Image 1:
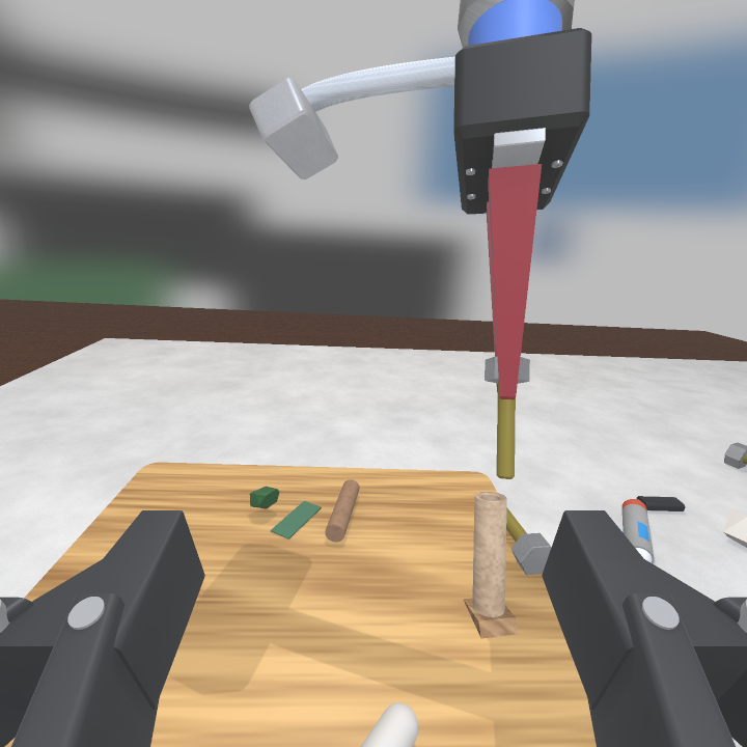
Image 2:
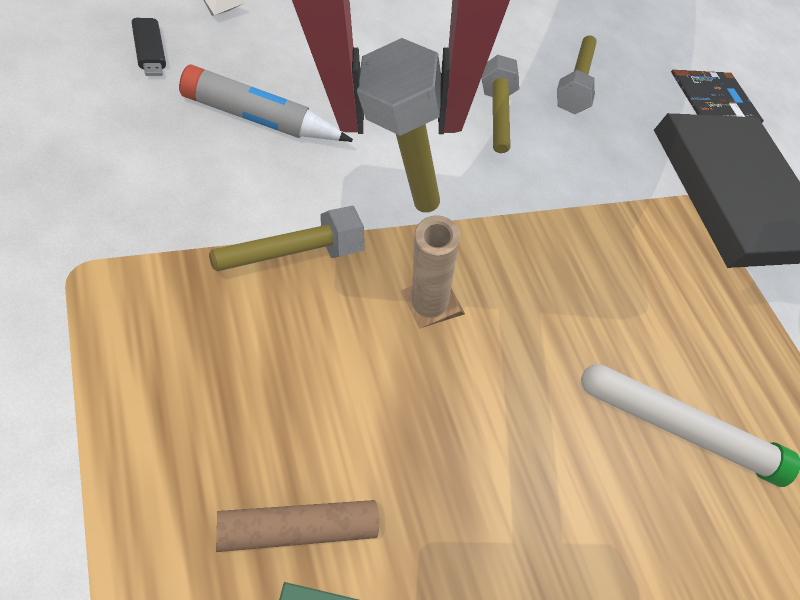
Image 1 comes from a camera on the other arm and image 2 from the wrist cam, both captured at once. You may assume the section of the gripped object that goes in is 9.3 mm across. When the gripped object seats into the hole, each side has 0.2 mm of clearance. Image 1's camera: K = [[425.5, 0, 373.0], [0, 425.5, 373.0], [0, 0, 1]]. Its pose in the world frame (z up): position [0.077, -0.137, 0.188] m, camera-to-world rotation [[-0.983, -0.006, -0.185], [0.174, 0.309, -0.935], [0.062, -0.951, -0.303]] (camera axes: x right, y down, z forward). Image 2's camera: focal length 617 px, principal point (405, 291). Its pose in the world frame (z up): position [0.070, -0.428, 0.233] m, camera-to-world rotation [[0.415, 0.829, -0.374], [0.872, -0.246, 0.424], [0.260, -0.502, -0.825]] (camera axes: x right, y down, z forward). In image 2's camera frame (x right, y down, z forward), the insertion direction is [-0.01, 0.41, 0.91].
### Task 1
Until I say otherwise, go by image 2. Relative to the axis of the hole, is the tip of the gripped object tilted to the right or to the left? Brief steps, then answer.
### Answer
Tip at (427, 203)
50 mm back along its center line: (405, 108)
If it were straight, that would be at (434, 107)
The difference has a component of 28.5 px to the left
At about 3.54 px/mm, that's 28.5 / 3.54 = 8.1 mm
Its rear end leans asin(8.1 / 50) = 9° that way, so its tip points to the right
=> right
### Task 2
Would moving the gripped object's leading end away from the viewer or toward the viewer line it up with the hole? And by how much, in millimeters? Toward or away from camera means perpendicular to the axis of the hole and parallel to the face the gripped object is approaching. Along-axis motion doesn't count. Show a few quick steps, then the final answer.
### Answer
Image 2: tip at (427, 203), hole at (437, 234)
Image 1: tip at (505, 478), hole at (490, 496)
Let g be the gap along the axis, d the offset away from image 2's camera, and s the offset to the right in image 2
s ≈ -4.5 mm
In image 2 it looks 10.6 mm out along the axis: 0.5 g + 0.87 d + 0.02 s = 10.6
In image 1 it looks 9.8 mm out along the axis: 0.96 g - 0.02 d - 0.29 s = 9.8
Solving: g = 9.0 mm, d = 7.1 mm
=> toward, 7.1 mm
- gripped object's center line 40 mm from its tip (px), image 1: (506, 403)
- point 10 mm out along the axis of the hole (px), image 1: (491, 477)
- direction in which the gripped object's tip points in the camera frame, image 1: [-0.05, 0.99, -0.13]
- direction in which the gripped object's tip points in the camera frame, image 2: [0.15, 0.41, 0.90]
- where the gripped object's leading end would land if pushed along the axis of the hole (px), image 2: (426, 216)
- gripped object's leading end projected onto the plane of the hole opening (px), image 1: (505, 495)
